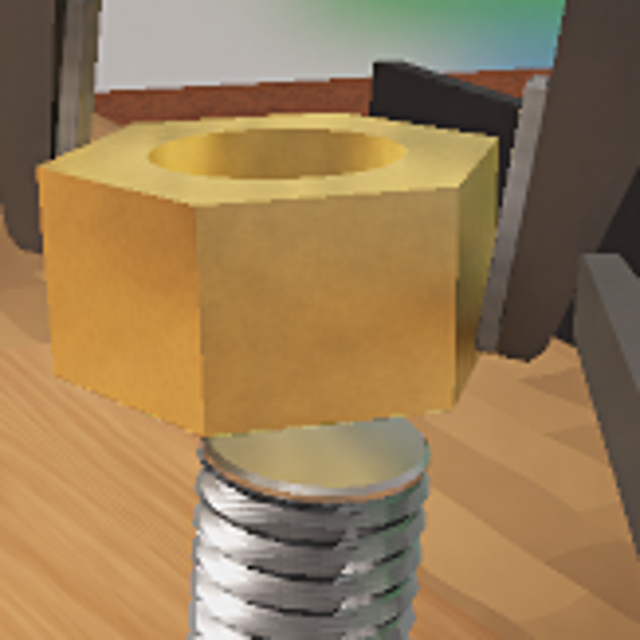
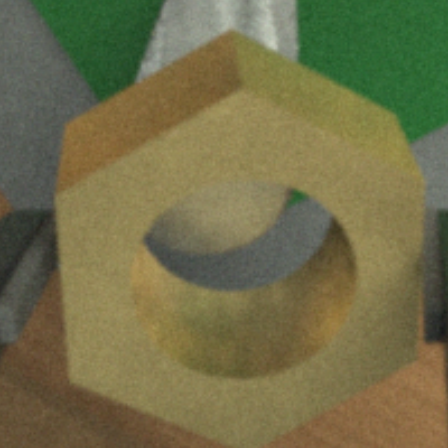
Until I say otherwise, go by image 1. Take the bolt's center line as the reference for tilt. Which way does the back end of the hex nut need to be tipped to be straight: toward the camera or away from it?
The back end needs to be tipped toward the camera.

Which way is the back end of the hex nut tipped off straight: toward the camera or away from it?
The back end is tipped away from the camera.

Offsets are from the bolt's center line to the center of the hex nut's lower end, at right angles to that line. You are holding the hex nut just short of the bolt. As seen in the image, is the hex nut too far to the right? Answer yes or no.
No

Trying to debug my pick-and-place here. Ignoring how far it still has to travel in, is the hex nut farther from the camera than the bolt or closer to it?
Farther

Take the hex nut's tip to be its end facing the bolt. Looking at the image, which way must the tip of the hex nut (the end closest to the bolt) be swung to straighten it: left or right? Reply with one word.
left

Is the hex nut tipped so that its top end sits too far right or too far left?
left
